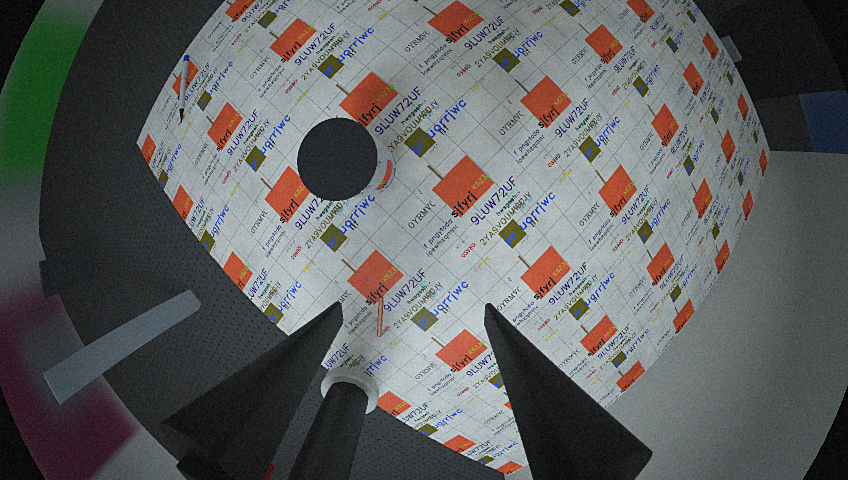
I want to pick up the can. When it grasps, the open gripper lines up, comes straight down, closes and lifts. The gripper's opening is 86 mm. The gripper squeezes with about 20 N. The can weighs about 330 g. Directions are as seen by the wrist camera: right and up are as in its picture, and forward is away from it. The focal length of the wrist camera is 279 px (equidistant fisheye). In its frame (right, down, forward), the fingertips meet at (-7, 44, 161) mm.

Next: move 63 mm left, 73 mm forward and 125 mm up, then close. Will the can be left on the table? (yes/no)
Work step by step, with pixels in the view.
Open fingertips: (303, 153) and (393, 147)
Their height above the table: 86 mm
Way in: clear.
The fingers overlap it by 36 mm from their tips.
Width at the pads: 65 mm
Once gripped, the pads press on it about 10° from head-on.
Weight: about 330 g
Center of mass: (355, 164), 12 mm horizontally from the middle of where it's gripped
The pads can hold that.
Answer: no

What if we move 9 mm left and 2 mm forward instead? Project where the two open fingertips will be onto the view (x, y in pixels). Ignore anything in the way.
(329, 310) and (468, 313)

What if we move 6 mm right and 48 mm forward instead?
(367, 296) and (478, 297)
